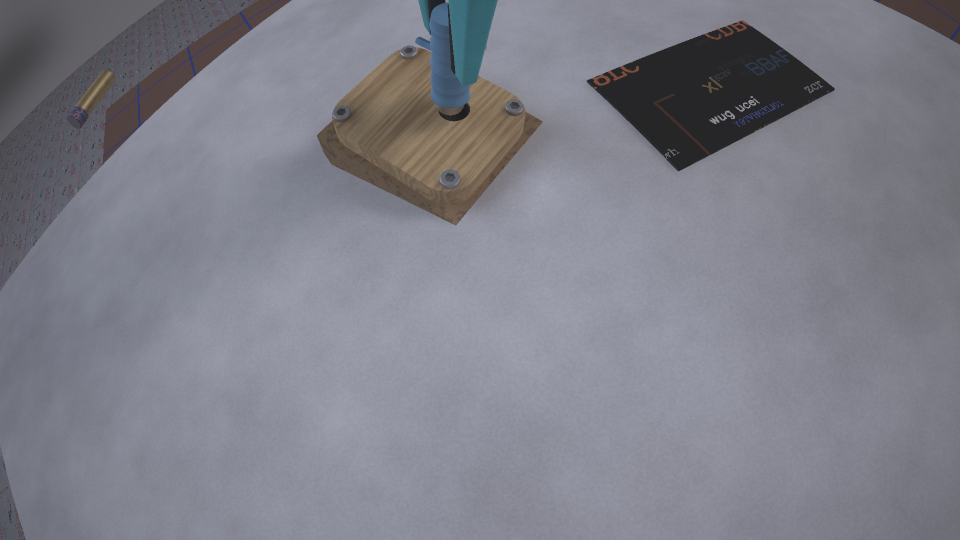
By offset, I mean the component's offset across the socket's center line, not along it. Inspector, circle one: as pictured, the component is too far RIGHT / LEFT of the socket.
Left
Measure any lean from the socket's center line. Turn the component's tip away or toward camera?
away
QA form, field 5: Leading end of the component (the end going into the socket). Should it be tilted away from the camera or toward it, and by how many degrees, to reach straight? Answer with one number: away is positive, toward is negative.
3°
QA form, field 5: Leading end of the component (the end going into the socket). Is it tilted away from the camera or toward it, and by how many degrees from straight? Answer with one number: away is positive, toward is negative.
-3°
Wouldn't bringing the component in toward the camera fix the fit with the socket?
No
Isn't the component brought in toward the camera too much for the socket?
Yes
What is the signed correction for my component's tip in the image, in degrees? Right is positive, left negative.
2°
